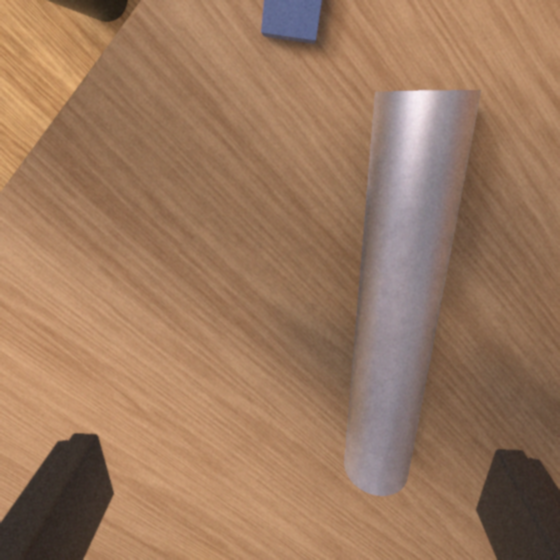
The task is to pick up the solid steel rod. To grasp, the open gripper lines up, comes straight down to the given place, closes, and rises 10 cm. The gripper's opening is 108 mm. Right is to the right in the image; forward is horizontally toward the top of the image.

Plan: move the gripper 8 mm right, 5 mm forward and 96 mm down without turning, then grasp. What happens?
A finger hits the solid steel rod on the way in.
